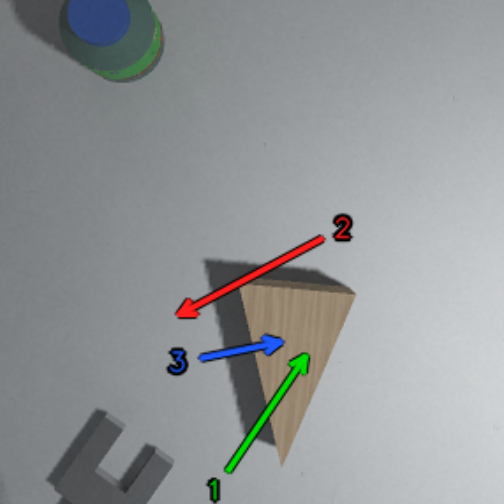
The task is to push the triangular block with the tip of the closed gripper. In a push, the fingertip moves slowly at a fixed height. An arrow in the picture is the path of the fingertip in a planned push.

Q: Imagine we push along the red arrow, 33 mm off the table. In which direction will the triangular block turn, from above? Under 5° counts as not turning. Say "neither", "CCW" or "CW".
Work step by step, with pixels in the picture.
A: The push goes from [321, 238] to [179, 314].
In the picture, it goes mostly left.
The center of mass is at [290, 342].
The push's line passes above the center of mass.
Pushing left, above the center of mass, turns it counterclockwise.
Answer: CCW
